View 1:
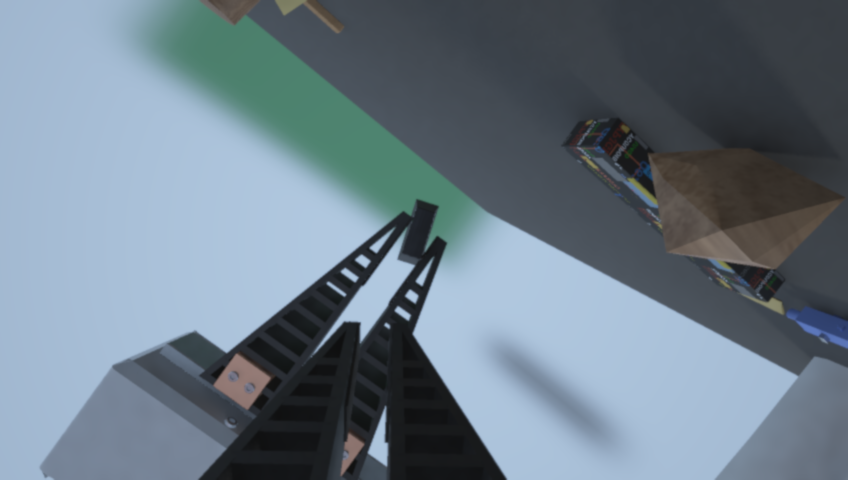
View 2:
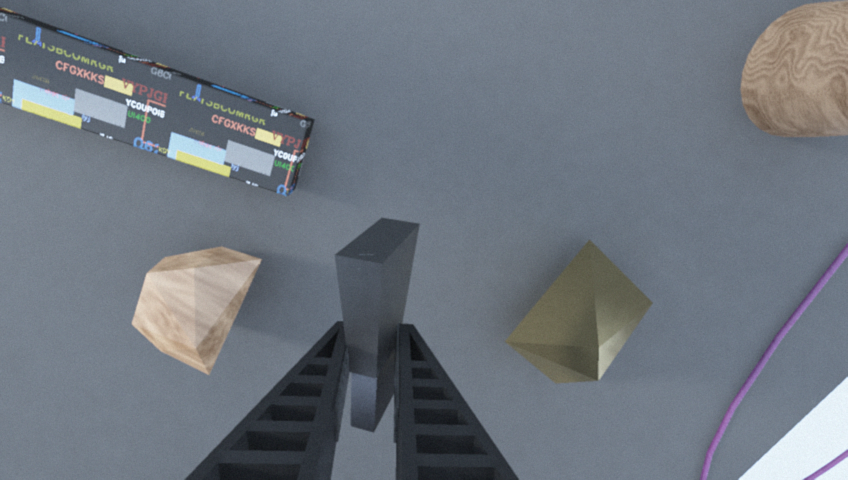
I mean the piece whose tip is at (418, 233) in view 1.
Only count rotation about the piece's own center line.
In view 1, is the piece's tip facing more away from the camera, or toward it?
toward
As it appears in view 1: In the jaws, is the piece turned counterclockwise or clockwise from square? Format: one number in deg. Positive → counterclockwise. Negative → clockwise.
+18.3
